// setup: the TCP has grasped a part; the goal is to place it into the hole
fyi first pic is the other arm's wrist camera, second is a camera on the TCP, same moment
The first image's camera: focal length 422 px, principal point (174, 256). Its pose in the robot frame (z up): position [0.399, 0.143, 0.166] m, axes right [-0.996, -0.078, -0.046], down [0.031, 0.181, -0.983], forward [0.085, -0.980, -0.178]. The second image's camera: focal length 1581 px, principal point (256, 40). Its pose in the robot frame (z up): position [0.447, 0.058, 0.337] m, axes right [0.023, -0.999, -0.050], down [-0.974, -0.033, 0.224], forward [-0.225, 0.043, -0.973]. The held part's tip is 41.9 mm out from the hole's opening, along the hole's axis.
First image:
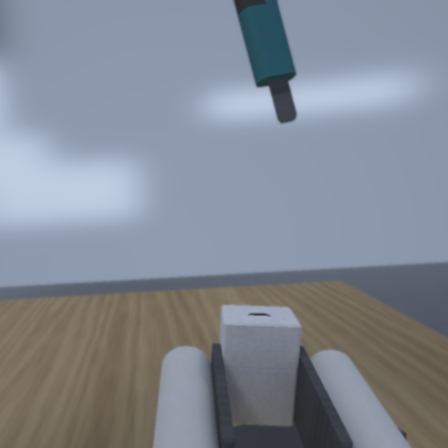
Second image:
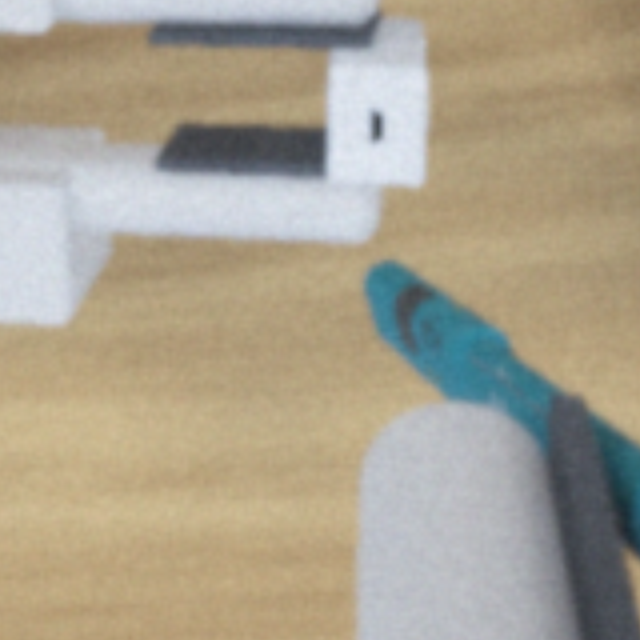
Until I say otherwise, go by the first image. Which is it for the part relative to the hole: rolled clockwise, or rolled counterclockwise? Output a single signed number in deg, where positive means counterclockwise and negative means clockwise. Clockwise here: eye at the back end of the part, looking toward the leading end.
+17
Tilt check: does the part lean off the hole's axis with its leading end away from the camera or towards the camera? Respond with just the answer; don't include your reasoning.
towards
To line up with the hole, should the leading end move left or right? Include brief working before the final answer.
Leading end at (287, 121), hole at (259, 314)
Gap along the axis ≈ 41.9 mm
Pushed straight in, it lands at (273, 315)
Its miss has a component of 14.7 px right
Scale that way ≈ 4.53 px/mm
Offset = 14.7 / 4.53 = 3.2 mm
So: left
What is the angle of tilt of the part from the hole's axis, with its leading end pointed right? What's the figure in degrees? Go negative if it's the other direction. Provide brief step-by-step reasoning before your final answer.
Leading end at (287, 121)
20 mm back along its center line: (262, 28)
If it were straight, that would be at (294, 15)
The difference has a component of 31.6 px left
At about 5.1 px/mm, that's 31.6 / 5.1 = 6.2 mm
Its back end leans asin(6.2 / 20) = 18° that way, so its leading end points right
So: +18
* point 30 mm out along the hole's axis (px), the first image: (267, 180)
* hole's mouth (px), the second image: (376, 127)
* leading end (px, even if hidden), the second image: (375, 287)
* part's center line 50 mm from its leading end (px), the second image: (505, 393)
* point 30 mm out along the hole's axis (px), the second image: (377, 216)
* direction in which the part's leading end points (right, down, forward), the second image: [-0.12, -0.01, 0.99]
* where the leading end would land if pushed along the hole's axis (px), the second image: (374, 150)
